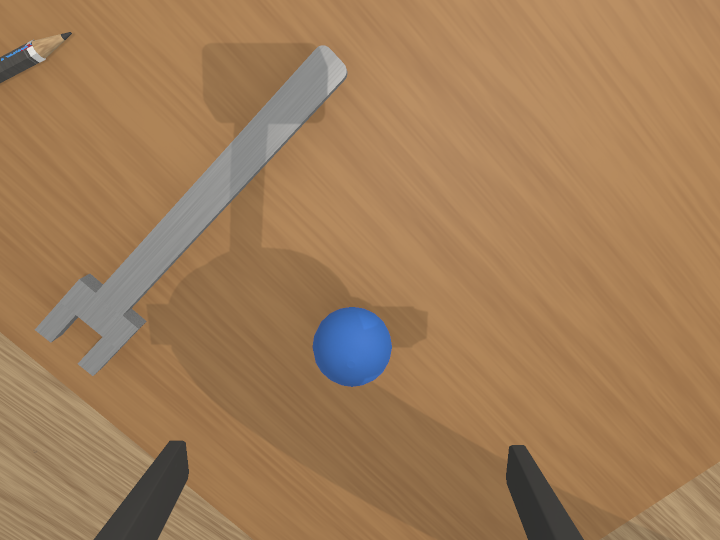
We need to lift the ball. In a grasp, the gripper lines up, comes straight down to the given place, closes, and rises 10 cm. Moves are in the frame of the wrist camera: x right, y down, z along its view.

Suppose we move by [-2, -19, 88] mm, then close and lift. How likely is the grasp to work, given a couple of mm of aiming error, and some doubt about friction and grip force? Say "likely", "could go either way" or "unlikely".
could go either way
